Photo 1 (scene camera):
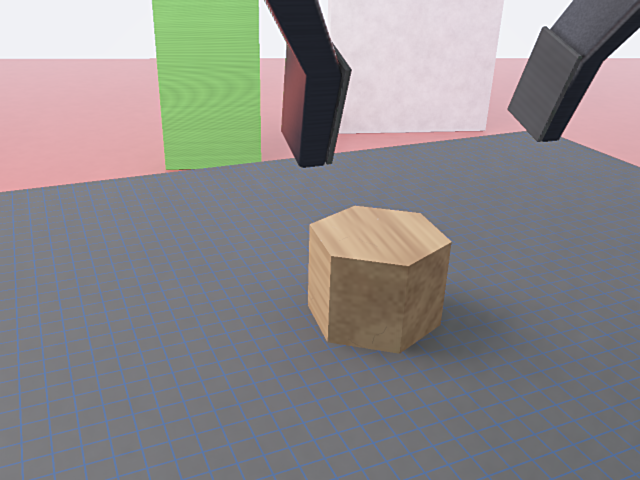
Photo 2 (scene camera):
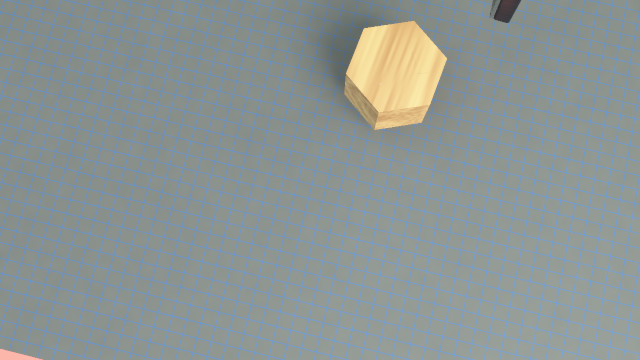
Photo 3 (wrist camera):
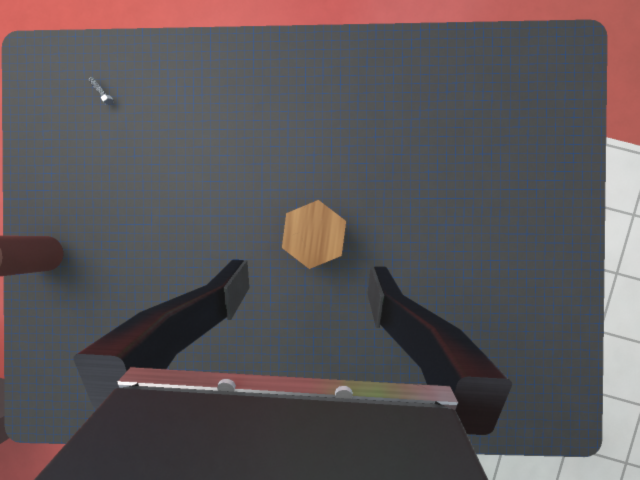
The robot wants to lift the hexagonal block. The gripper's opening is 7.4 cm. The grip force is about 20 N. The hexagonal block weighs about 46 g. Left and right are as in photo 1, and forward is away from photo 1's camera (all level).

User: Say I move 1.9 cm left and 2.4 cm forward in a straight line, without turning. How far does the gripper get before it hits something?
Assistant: All the way
